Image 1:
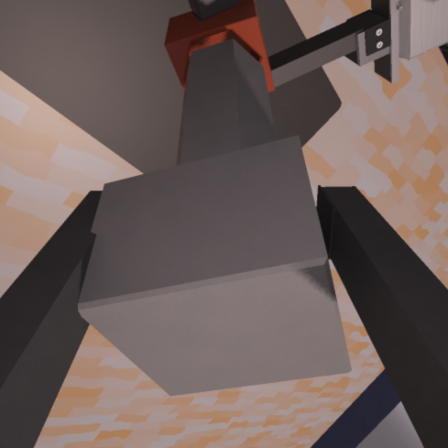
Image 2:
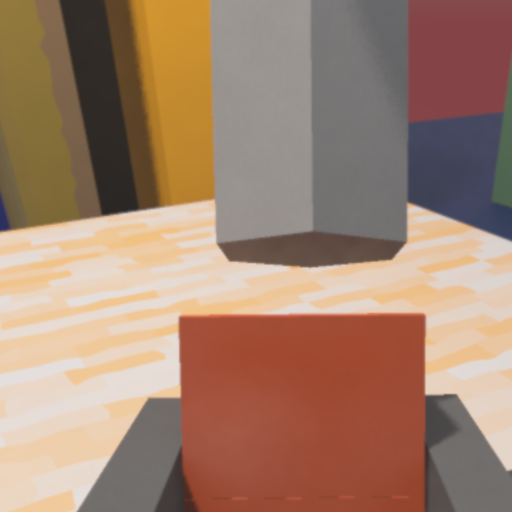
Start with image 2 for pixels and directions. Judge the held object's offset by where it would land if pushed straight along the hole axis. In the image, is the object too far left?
No

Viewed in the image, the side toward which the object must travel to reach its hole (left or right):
Left

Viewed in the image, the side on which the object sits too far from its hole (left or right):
Right

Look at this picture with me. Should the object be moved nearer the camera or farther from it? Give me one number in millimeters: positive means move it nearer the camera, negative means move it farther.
-1.1 mm

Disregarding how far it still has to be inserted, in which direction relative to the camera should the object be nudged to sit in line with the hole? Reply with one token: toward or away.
away
